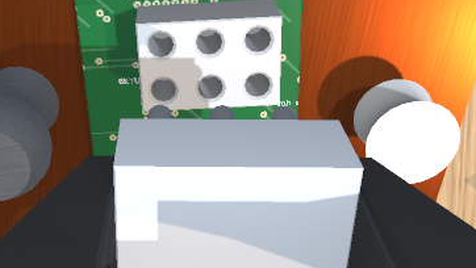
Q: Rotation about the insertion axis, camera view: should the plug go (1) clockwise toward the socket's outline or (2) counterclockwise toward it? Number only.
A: 2
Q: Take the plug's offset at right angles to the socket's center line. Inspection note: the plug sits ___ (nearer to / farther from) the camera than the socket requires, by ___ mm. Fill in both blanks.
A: Farther from, 1.1 mm
